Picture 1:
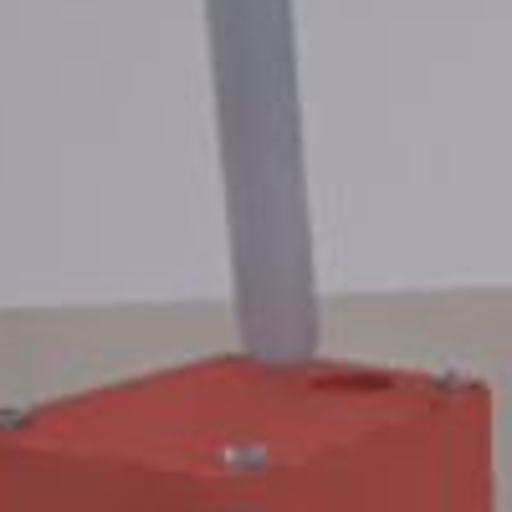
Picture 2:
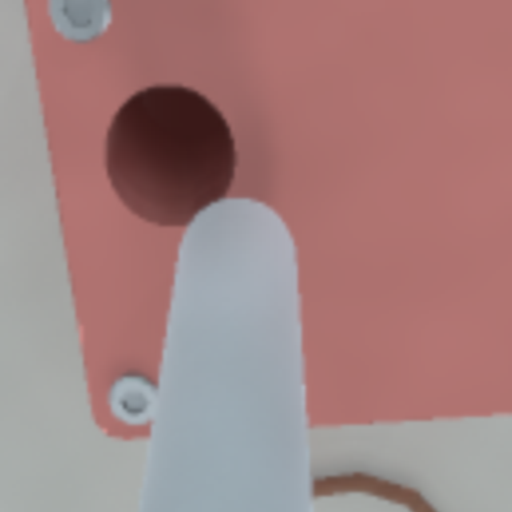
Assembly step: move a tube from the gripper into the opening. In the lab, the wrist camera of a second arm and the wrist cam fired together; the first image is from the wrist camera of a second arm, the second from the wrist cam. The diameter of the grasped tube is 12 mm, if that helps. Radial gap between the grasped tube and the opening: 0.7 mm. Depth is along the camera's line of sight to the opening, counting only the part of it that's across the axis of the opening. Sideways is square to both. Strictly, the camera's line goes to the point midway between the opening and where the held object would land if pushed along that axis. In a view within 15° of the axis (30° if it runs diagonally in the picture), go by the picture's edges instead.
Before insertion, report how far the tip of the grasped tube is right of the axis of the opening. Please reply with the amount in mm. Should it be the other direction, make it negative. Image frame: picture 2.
+7.0
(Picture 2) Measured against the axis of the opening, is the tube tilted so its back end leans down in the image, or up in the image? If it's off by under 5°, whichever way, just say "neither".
neither
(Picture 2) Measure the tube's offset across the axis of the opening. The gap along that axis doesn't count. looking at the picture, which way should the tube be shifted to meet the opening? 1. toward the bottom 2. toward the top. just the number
2
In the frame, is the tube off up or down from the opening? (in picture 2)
down
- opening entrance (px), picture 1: (352, 382)
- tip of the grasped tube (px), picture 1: (282, 370)
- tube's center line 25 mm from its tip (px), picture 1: (267, 212)
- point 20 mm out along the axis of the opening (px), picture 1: (345, 259)
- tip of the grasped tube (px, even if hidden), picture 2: (238, 243)
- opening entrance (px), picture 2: (170, 158)
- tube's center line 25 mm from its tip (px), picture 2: (234, 334)
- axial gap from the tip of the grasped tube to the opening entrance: 2.2 mm
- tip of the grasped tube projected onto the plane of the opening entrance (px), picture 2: (238, 237)
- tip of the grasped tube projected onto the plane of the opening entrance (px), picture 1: (283, 384)
